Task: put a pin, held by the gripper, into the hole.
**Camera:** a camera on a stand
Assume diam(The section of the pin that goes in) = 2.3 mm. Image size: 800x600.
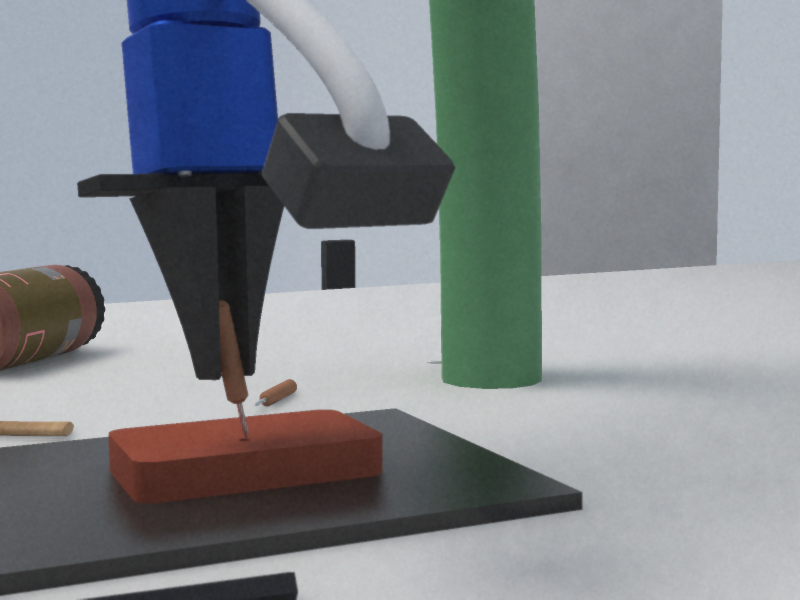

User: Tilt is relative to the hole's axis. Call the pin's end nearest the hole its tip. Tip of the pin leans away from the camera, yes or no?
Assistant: Yes

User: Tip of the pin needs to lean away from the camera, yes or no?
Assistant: No

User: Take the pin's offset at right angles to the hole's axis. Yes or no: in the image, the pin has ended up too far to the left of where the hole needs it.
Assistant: No

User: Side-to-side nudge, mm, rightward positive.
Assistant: -1 mm

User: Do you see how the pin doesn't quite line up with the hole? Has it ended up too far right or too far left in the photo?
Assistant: It's ended up too far right.

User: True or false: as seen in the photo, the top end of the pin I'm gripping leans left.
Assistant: True

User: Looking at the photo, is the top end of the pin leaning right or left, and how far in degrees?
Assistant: Left, 11°

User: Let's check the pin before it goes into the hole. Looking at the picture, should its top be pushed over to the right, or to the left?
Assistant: Right

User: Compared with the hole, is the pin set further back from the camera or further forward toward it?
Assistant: Further forward

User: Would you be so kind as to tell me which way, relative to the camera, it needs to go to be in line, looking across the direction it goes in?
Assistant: Away from the camera

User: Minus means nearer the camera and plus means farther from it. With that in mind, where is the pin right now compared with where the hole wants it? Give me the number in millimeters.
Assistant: -3 mm
